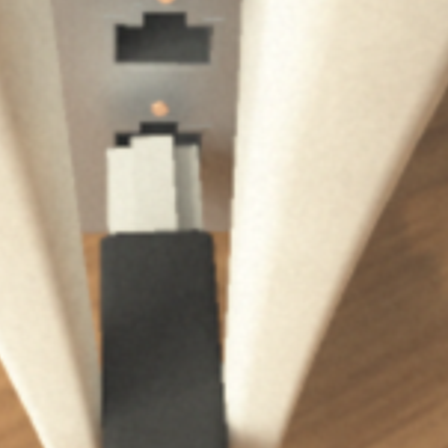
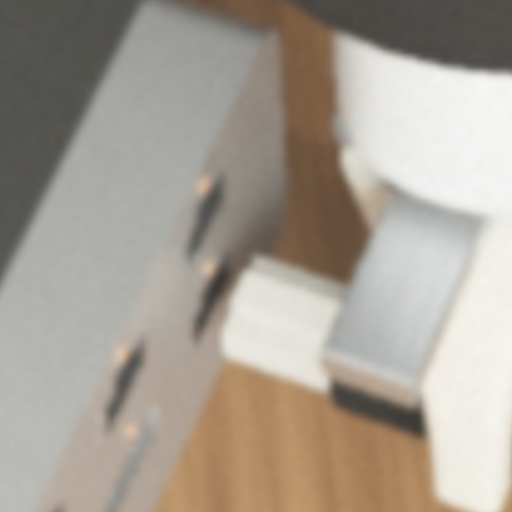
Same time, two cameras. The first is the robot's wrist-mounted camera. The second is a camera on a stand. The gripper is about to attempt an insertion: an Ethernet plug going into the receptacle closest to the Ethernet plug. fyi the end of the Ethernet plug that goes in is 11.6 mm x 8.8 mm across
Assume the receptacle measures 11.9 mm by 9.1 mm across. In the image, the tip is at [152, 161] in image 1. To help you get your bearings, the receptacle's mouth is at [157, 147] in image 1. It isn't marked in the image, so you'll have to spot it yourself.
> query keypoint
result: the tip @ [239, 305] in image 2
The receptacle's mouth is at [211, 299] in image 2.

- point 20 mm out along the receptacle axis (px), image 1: [163, 273]
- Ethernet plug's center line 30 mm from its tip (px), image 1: [162, 363]
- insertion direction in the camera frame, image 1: [-0.07, -0.87, 0.49]
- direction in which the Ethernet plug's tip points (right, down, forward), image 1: [-0.07, -0.87, 0.49]
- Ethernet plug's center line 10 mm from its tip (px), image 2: [311, 330]
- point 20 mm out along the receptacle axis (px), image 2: [354, 350]
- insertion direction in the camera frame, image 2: [-0.92, -0.34, 0.16]
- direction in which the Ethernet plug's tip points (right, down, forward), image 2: [-0.93, -0.34, 0.17]
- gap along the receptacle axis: 4.5 mm
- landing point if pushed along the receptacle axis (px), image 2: [207, 294]
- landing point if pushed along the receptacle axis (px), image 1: [151, 135]
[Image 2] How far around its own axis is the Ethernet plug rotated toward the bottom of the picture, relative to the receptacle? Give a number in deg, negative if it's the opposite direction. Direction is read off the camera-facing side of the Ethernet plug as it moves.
3
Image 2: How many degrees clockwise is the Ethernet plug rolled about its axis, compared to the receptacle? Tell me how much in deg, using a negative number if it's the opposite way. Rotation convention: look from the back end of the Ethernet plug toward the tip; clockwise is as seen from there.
-3
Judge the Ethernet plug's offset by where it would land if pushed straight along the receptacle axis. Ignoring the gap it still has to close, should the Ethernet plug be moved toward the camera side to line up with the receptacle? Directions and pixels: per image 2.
No
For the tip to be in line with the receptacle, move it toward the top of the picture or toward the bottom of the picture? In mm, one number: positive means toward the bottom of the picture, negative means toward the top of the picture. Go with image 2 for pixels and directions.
0.5
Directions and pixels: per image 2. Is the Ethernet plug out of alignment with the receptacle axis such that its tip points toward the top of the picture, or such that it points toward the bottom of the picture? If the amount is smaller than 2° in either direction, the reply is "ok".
ok
